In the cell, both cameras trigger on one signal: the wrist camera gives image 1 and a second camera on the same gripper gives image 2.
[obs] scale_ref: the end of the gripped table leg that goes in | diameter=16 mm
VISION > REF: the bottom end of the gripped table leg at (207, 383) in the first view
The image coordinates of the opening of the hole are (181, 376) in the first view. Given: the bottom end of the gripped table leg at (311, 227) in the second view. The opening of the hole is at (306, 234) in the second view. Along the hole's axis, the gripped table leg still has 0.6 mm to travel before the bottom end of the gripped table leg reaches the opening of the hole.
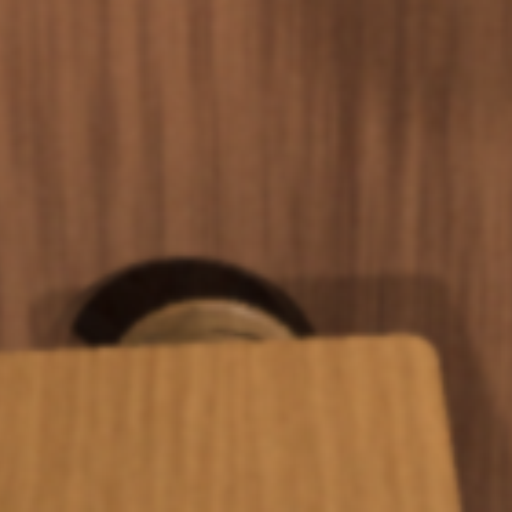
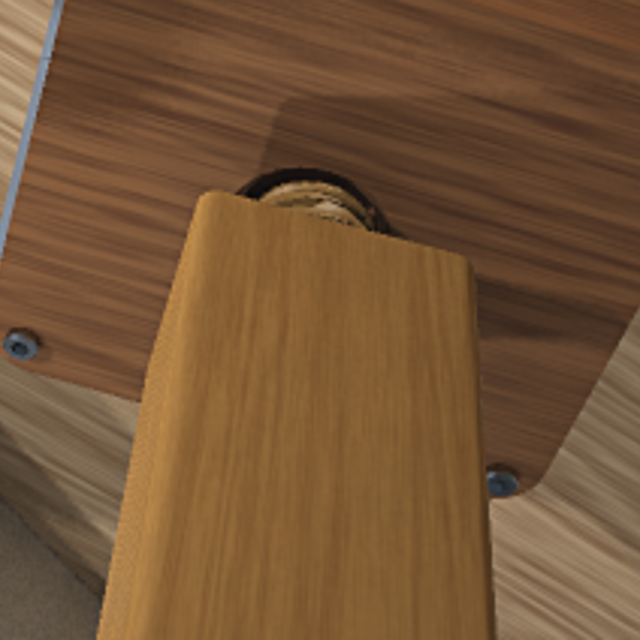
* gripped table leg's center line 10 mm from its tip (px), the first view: (209, 491)
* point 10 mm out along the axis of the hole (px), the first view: (181, 483)
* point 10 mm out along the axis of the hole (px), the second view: (300, 302)
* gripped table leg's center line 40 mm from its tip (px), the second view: (285, 582)
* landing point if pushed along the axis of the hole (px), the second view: (311, 223)
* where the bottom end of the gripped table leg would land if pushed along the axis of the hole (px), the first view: (207, 377)

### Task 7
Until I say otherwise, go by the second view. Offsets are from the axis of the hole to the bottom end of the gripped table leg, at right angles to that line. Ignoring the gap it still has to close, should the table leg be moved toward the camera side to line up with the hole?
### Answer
No

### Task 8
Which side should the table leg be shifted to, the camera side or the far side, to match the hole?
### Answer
The far side, 2 mm.

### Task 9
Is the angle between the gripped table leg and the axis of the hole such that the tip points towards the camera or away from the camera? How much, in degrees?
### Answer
0.0°

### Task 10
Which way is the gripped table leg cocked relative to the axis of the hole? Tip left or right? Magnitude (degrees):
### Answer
0.0°

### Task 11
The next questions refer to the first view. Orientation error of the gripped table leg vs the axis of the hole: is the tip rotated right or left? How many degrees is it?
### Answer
0.0°

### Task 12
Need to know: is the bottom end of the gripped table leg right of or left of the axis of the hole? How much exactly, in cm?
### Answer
right, 0.2 cm

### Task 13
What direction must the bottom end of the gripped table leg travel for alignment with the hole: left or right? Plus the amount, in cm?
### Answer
left, 0.2 cm
